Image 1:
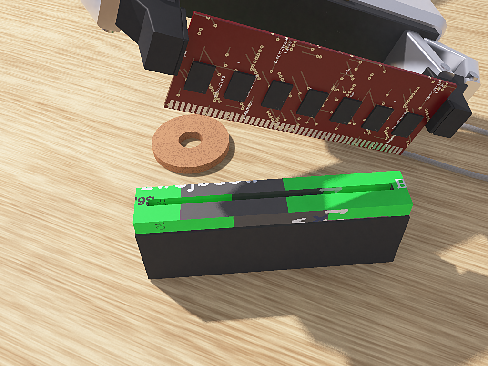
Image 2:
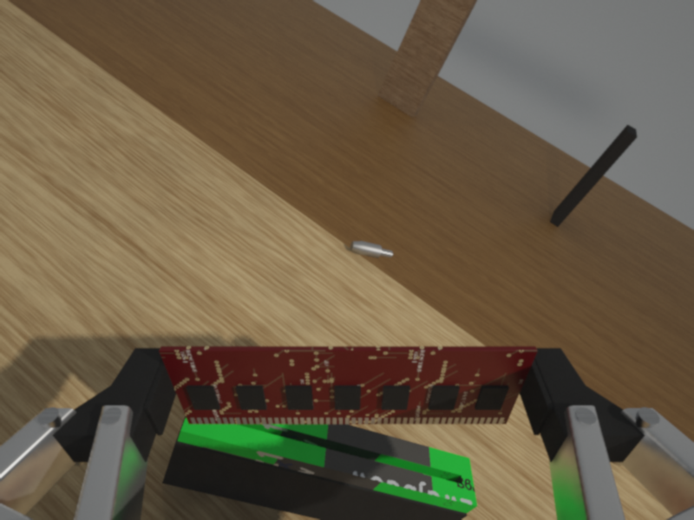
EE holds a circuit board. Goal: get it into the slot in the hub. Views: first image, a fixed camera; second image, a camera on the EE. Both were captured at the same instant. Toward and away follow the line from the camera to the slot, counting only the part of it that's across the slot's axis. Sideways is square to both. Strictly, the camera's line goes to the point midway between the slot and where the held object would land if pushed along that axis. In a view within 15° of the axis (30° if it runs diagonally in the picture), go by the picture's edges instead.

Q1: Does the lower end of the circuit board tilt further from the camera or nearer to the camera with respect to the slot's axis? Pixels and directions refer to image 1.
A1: nearer
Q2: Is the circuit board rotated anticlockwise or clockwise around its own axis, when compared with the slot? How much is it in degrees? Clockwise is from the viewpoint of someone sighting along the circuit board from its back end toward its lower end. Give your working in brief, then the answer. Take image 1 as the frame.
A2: Across its lower end, its midline runs from (171, 107) to (394, 152)
Matched to the slot, that would run from (171, 102) to (396, 158)
So it's rolled about 4° anticlockwise
So: anticlockwise, 4°
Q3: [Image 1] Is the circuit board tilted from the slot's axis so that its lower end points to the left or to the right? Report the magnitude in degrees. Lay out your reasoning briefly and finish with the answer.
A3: Lower end at (292, 132)
30 mm back along its center line: (330, 68)
If it were straight, that would be at (297, 65)
The difference has a component of 32.9 px to the right
At about 2.99 px/mm, that's 32.9 / 2.99 = 11.0 mm
Its back end leans asin(11.0 / 30) = 22° that way, so its lower end points to the left
So: left, 22°
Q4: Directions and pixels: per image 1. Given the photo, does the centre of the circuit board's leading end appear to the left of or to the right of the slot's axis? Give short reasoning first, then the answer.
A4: Lower end at (292, 132), slot at (271, 194)
Gap along the axis ≈ 27.6 mm
Pushed straight in, it lands at (289, 181)
Its miss has a component of 17.0 px to the right
Scale that way ≈ 2.4 px/mm
Offset = 17.0 / 2.4 = 7.1 mm
So: right
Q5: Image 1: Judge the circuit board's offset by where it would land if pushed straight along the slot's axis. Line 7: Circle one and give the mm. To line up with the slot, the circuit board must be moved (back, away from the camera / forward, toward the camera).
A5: Forward, toward the camera, 8.1 mm
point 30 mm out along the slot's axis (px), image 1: (273, 141)
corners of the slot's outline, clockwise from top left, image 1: (149, 199), (389, 183), (391, 189), (149, 206)
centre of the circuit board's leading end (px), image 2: (347, 422)
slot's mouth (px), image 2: (341, 447)
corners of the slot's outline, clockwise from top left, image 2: (209, 407), (459, 474), (460, 483), (206, 416)
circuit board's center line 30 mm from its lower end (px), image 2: (348, 363)
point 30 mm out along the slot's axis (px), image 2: (374, 406)
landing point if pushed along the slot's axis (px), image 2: (317, 460)
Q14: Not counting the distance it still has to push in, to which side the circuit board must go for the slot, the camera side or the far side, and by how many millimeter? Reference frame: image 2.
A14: To the far side, 10.1 mm.
